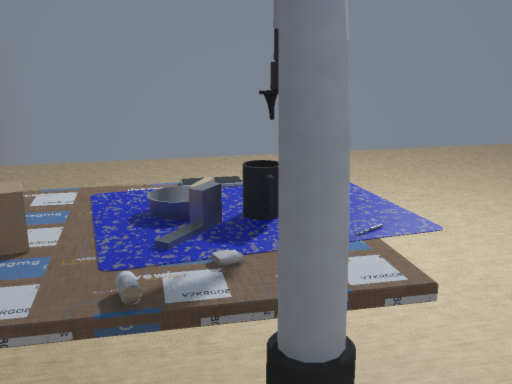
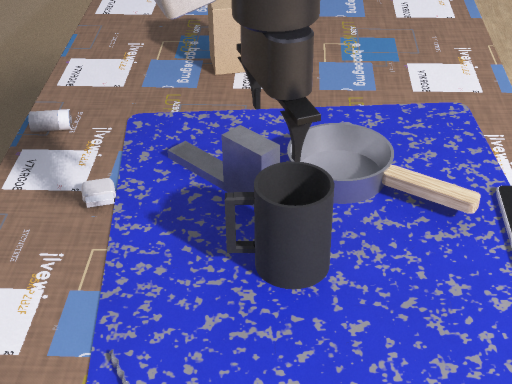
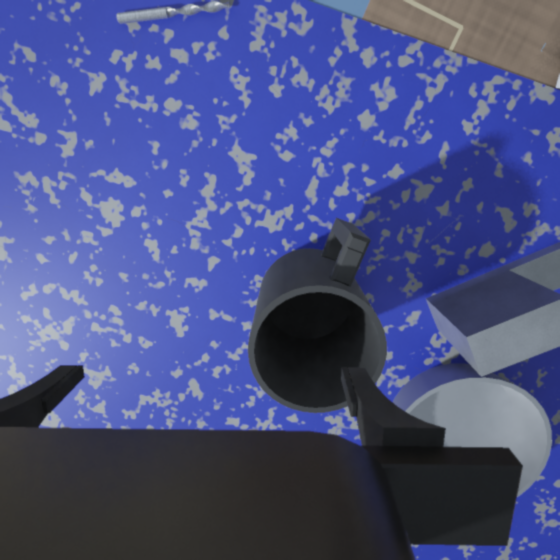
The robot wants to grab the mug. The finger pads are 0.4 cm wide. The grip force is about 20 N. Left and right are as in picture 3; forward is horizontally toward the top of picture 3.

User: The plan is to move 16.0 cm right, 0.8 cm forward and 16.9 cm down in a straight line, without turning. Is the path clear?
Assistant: No
